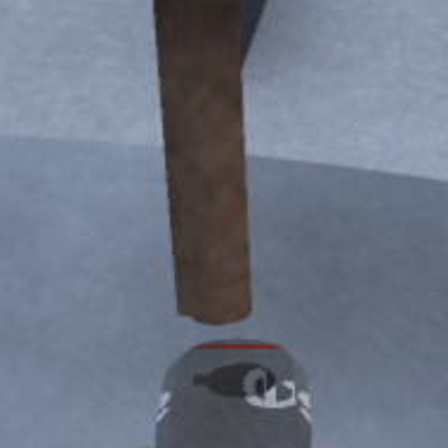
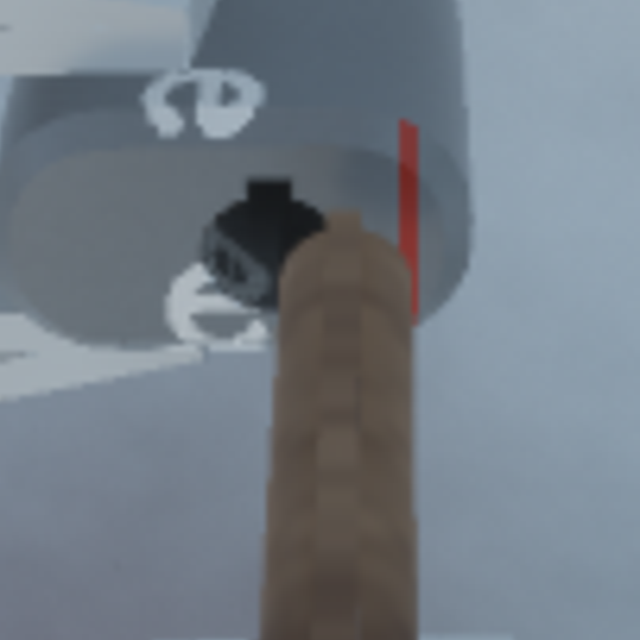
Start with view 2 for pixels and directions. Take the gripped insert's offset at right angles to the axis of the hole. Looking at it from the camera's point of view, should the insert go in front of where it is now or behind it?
behind

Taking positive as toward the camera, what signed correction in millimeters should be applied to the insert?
-2.8 mm

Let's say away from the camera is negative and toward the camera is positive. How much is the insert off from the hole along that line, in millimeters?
+2.8 mm

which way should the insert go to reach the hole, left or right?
left

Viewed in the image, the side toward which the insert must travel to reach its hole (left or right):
Left

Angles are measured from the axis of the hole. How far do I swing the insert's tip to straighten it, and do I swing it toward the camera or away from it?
2°, toward the camera
